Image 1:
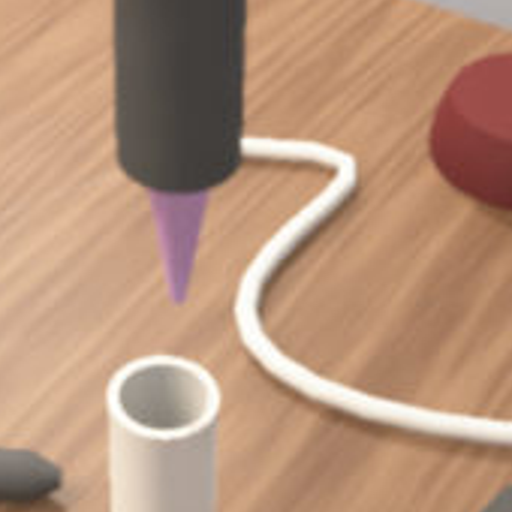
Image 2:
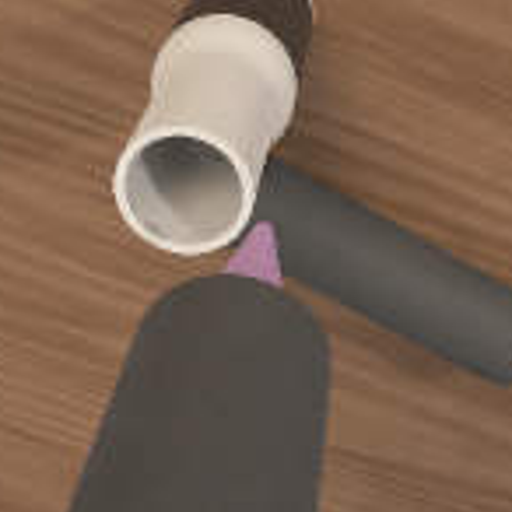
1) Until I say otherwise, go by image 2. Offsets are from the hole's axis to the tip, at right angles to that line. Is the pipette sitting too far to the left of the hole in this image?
No

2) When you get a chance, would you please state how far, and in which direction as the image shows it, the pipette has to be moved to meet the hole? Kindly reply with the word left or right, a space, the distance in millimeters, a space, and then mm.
left 10.7 mm

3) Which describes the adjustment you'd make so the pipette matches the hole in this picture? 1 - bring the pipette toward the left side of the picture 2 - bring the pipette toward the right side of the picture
1
